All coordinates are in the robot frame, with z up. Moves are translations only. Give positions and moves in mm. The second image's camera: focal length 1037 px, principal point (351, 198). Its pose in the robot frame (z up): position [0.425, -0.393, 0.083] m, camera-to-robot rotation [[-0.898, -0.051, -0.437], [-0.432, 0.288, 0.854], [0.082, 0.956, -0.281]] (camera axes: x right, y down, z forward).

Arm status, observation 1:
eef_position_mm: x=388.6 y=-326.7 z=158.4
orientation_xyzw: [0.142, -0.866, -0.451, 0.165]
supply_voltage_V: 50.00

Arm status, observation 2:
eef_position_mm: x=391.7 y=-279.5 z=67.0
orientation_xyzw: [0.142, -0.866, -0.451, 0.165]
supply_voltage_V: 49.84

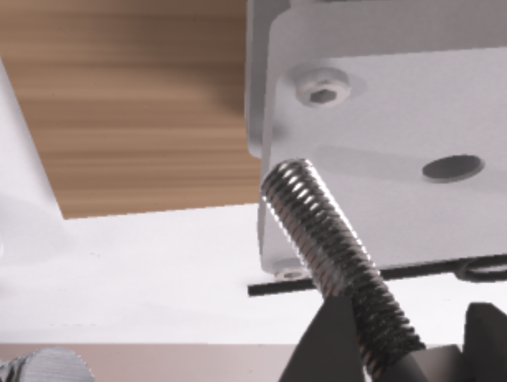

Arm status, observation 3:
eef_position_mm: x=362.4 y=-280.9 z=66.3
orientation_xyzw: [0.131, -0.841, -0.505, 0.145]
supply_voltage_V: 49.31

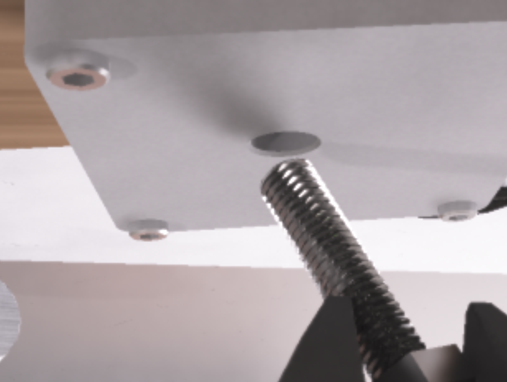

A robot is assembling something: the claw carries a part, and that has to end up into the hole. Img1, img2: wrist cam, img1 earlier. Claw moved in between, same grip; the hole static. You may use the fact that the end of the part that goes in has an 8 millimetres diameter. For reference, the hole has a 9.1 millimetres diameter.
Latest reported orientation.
[0.131, -0.841, -0.505, 0.145]
